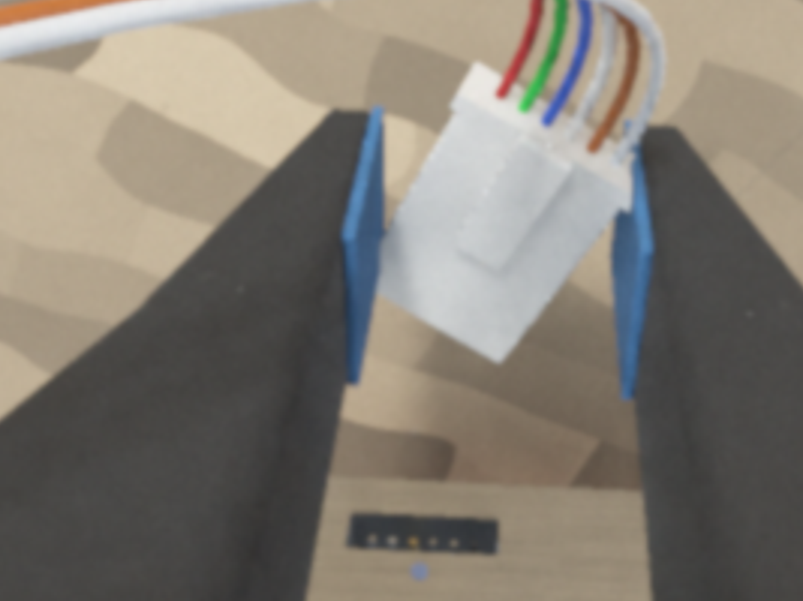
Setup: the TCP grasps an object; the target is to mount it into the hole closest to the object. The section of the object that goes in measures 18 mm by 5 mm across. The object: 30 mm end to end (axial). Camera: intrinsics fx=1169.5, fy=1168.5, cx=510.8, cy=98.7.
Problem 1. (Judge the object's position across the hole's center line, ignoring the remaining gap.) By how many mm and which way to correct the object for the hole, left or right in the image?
1 mm left

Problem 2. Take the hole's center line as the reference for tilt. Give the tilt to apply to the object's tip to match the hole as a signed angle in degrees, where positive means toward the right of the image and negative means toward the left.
+22°

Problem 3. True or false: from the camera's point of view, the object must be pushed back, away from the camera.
False

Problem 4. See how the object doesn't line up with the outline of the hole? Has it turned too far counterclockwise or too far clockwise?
clockwise

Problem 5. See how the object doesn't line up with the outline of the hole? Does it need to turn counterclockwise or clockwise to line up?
counterclockwise

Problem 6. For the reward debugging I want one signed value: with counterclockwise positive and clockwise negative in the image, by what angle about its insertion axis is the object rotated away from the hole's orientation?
-14°

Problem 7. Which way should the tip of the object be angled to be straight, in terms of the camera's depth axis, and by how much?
Toward the camera, 12°

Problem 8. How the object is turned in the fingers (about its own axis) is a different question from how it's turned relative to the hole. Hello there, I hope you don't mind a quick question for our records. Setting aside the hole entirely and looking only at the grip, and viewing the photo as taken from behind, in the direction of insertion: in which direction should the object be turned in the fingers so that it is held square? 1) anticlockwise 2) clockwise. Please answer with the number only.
1

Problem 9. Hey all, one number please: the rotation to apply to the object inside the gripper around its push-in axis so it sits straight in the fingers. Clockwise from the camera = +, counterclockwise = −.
-16°
